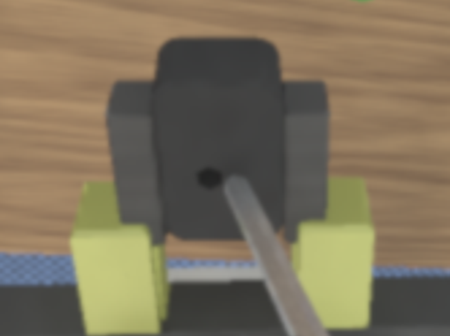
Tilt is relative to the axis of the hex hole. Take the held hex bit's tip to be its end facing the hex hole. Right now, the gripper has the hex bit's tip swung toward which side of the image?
Left
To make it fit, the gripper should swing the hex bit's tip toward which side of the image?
Right
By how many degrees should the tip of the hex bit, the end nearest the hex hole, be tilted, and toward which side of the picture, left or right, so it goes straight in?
9° to the right
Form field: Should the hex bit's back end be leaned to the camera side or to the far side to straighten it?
The back end should be leaned 17° to the far side.
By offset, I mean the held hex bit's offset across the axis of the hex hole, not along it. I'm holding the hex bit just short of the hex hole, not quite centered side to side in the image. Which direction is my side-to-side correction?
Leftward.
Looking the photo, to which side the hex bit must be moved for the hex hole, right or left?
Left
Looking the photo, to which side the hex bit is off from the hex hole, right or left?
Right
